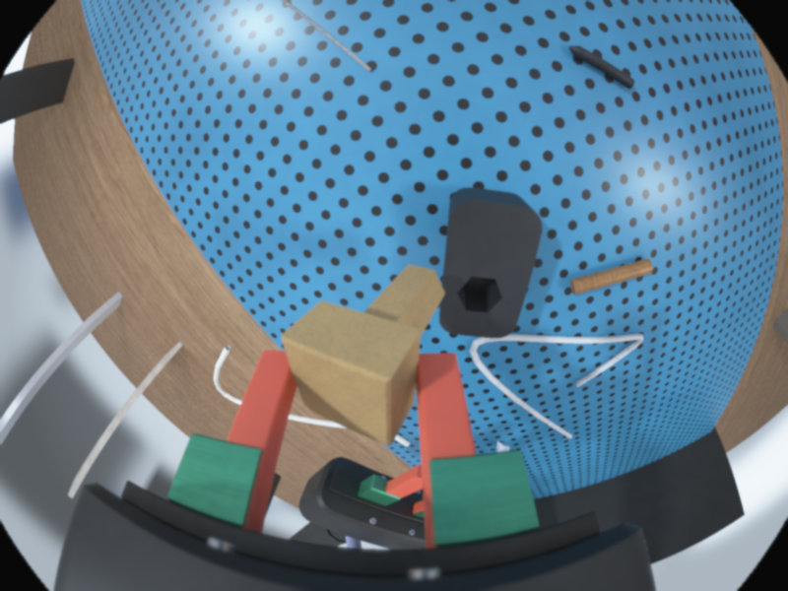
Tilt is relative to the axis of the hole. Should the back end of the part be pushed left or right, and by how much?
Right, 14.1°

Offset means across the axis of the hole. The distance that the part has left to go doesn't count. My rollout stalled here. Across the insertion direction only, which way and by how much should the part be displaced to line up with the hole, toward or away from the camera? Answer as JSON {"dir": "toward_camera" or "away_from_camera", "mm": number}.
{"dir": "away_from_camera", "mm": 13.5}

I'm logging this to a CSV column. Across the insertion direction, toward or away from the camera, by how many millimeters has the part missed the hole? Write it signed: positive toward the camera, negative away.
13.5

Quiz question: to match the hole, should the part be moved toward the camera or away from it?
Away from it

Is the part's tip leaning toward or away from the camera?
It's leaning away from the camera.

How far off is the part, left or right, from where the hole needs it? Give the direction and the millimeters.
30.2 mm left
